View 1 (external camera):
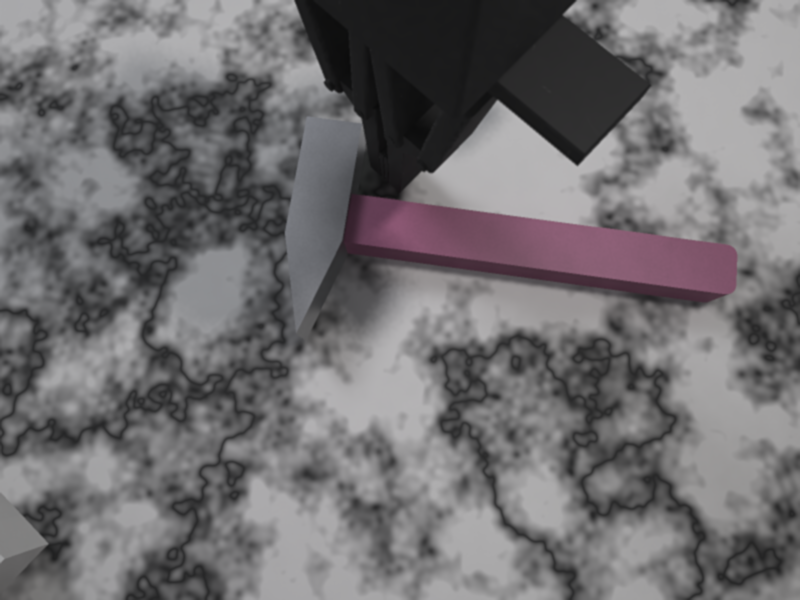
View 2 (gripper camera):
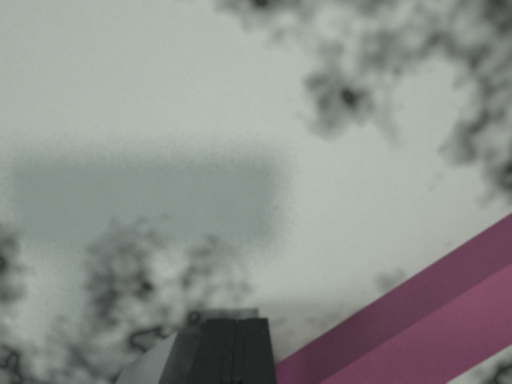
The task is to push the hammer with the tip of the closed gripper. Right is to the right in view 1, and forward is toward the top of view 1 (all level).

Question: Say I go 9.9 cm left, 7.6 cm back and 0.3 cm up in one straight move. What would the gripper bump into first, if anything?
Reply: The hammer
